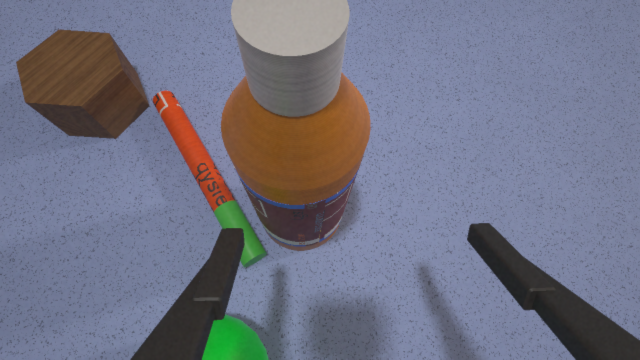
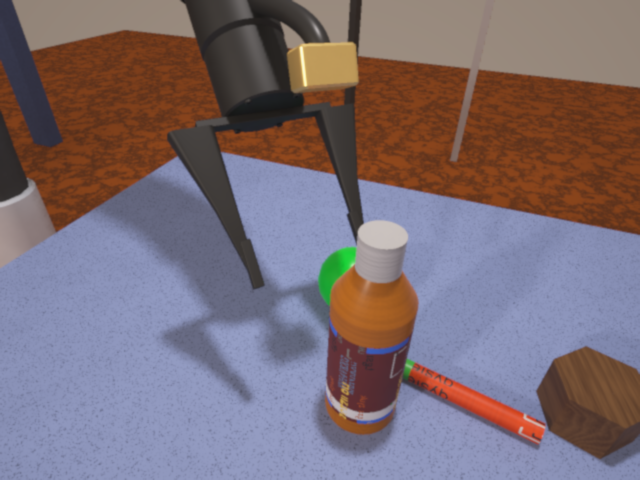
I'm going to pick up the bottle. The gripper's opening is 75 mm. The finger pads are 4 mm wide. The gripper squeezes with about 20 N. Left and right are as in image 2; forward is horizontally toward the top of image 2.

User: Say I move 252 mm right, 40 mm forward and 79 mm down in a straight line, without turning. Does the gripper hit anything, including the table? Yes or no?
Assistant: Yes
